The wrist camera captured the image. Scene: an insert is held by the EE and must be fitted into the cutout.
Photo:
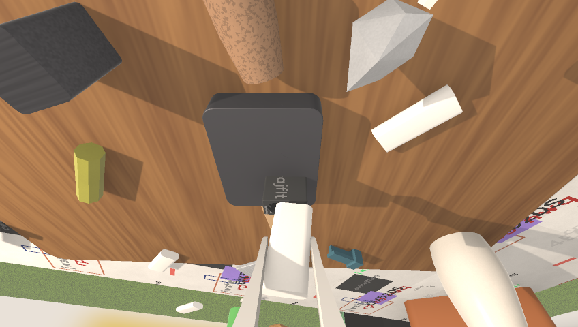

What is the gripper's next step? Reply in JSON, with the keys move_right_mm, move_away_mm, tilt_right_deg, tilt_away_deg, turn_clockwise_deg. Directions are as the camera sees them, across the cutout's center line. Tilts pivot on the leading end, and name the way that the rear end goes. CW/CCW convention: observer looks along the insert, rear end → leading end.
{"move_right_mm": -4.4, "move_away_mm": 10.7, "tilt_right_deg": 5, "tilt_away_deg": 1, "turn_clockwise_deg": -1}

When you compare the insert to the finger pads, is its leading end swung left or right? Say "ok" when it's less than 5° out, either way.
Right

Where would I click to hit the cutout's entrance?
(285, 208)

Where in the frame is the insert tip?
(294, 207)

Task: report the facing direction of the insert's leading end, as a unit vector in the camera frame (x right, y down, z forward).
[0.11, -0.67, 0.73]

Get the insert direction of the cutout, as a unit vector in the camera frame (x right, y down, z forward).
[0.03, -0.69, 0.73]

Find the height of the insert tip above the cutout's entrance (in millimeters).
7.6 mm

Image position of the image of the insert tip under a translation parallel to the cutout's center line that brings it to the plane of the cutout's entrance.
(294, 195)
